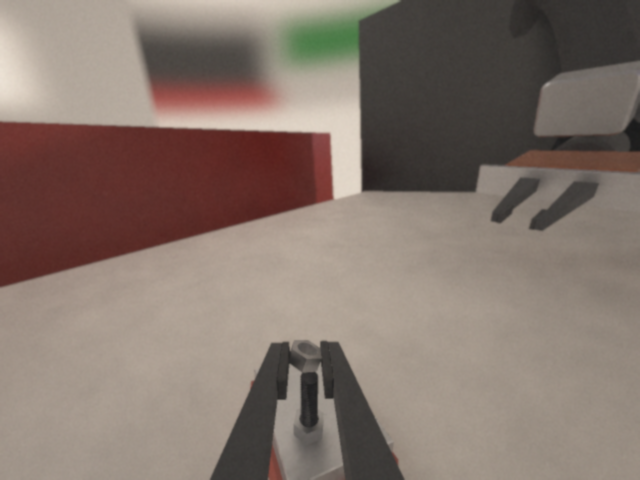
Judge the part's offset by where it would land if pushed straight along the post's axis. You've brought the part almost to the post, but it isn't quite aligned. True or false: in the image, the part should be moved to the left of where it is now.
False
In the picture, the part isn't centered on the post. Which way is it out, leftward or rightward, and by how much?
Leftward, 2.2 mm
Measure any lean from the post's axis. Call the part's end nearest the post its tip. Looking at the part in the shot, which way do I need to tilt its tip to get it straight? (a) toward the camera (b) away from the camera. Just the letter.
b
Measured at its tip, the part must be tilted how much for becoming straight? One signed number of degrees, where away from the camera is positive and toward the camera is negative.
+6°
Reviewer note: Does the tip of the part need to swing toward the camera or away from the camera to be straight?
The tip needs to swing 6° away from the camera.
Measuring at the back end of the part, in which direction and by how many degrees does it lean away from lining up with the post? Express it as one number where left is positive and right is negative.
-17°
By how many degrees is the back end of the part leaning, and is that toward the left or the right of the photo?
17°, toward the right.
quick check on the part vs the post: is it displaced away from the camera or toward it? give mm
away from the camera, 2.4 mm
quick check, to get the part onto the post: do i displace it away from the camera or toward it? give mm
toward the camera, 2.4 mm
